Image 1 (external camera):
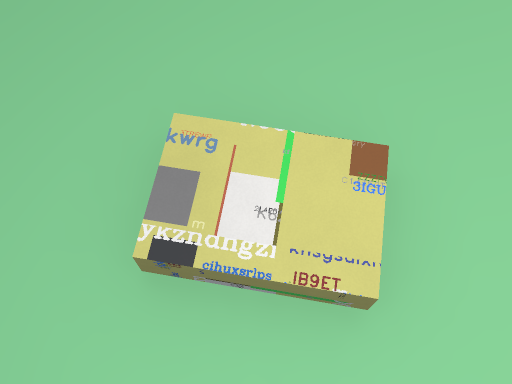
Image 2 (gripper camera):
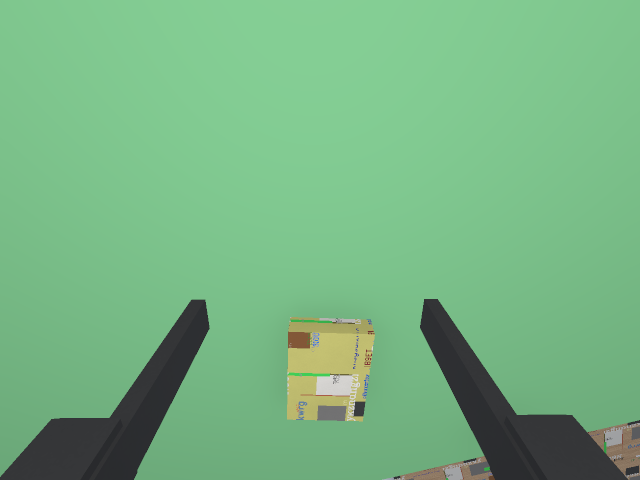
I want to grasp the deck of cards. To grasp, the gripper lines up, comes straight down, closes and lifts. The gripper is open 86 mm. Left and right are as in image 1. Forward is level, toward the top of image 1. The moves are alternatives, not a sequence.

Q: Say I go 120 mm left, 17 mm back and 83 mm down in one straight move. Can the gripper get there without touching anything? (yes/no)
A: no

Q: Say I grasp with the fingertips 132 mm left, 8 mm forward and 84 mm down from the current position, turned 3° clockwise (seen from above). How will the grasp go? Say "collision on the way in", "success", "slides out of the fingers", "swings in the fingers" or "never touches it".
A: success

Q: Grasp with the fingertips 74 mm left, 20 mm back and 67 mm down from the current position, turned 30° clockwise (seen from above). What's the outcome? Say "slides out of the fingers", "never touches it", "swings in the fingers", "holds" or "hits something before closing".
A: never touches it

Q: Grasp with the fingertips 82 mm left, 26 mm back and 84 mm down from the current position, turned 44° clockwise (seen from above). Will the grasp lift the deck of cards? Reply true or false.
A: false

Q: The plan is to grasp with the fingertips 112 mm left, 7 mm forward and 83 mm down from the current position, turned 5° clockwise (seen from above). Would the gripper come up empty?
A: No

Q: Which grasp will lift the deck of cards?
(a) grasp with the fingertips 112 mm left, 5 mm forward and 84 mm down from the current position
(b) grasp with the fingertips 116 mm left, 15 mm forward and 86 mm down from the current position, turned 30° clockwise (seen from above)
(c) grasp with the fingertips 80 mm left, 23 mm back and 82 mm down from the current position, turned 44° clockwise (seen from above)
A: (a)

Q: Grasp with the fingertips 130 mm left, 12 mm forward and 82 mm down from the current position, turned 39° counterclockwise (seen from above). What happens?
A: A finger hits the deck of cards on the way in.

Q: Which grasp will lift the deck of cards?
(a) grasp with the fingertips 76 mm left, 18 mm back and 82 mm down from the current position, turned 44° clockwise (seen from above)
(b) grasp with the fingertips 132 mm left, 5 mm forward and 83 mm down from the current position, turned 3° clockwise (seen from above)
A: (b)

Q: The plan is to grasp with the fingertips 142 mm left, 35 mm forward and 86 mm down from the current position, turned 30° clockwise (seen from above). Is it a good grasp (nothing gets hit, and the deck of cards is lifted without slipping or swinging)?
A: No
